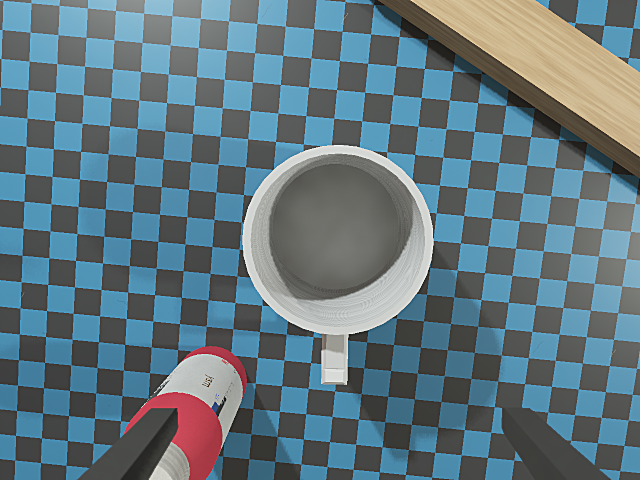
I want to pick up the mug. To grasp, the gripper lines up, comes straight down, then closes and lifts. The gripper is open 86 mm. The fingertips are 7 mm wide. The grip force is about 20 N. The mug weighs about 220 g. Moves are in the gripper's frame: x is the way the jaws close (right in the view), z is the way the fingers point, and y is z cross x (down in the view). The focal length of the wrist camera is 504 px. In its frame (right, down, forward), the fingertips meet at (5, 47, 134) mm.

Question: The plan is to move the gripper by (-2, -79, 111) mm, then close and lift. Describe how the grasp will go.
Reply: It slips out as the fingers close.
